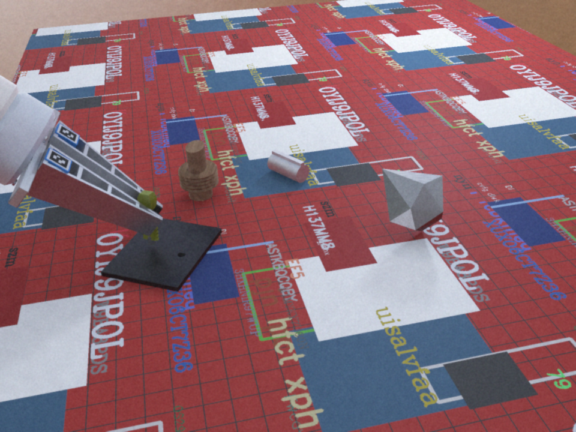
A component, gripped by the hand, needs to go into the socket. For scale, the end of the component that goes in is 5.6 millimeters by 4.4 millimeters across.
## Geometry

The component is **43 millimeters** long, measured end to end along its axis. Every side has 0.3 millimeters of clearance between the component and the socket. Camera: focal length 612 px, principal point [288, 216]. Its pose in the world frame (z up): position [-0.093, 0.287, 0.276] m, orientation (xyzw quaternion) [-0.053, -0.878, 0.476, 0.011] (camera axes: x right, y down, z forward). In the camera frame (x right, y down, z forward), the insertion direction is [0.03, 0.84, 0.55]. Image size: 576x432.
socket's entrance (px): [181, 254]
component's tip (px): [151, 243]
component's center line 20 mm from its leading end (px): [149, 220]
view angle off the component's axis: 60.5 degrees
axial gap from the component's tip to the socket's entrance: 2.9 mm
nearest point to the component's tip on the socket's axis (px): [181, 251]
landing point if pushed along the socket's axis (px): [152, 246]

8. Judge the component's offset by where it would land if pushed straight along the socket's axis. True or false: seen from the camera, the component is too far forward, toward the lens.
False

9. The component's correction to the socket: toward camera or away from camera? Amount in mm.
Toward camera, 16.6 mm.

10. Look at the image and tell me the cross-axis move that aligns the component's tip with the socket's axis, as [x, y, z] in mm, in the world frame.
[-22.7, 13.2, 0.0]

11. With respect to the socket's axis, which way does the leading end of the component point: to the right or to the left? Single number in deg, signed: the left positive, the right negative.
3.7

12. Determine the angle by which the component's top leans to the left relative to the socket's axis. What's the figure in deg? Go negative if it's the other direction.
-3.7

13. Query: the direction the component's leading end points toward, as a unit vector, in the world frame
[0.05, 0.09, -0.99]

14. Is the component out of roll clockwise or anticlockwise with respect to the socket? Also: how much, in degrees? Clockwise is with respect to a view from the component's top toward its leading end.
Hard to tell from this view: probably between 14.0 degrees clockwise and 40.0 degrees anticlockwise. A closer look or another angle would help.

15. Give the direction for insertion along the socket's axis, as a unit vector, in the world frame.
[0.00, 0.00, -1.00]

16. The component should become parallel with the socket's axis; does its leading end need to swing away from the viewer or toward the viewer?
away

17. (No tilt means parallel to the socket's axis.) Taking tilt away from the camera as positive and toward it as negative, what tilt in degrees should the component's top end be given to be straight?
-4.8°

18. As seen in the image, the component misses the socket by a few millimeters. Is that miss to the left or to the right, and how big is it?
To the left, 20.4 mm

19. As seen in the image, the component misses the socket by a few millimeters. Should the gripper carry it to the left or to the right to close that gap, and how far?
To the right, 20.4 mm
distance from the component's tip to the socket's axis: 26.3 mm
